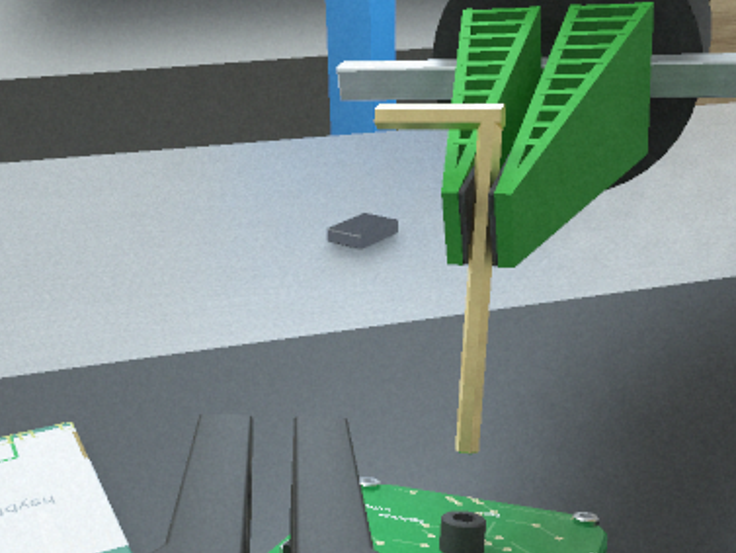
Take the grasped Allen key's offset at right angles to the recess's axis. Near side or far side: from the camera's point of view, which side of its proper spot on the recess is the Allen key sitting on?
Far side
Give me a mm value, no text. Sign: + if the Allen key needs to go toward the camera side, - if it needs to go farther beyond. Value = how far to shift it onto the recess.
6
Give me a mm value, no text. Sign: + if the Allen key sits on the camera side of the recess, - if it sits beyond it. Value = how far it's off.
-6
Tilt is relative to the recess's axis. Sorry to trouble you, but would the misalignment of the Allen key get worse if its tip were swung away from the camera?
No
